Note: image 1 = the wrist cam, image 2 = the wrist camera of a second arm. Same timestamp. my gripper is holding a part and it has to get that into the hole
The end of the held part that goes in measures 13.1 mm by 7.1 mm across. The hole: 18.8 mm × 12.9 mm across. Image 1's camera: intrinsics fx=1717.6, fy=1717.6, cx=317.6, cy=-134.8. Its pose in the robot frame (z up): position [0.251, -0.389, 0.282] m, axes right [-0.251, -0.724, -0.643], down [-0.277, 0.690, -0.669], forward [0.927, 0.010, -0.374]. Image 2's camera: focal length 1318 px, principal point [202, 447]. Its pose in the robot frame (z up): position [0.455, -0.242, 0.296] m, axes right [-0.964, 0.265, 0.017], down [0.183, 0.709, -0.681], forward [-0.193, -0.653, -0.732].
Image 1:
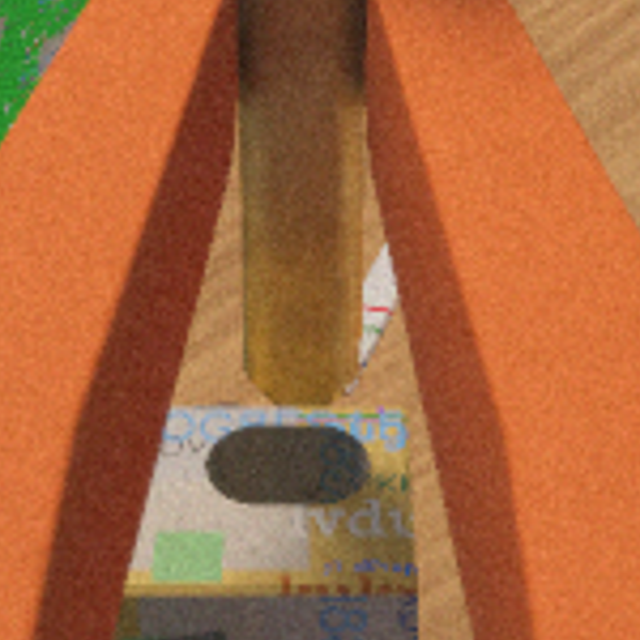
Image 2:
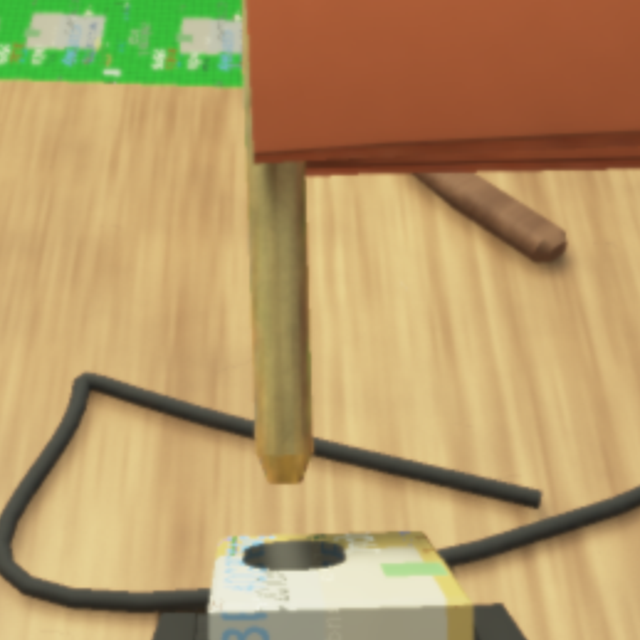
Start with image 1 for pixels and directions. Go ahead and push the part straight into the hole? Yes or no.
Yes. It's lined up and straight, so push it straight in.
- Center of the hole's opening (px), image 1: [288, 463]
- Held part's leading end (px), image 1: [302, 394]
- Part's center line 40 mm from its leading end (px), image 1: [301, 87]
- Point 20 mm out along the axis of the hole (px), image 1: [286, 322]
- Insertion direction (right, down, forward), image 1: [0.00, 0.92, 0.40]
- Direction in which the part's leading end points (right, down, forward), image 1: [0.00, 0.91, 0.40]
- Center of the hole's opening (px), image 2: [293, 554]
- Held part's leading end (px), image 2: [284, 480]
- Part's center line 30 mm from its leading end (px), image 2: [277, 239]
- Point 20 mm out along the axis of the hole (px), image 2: [288, 396]
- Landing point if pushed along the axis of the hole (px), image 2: [287, 552]
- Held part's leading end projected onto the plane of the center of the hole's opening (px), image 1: [302, 458]
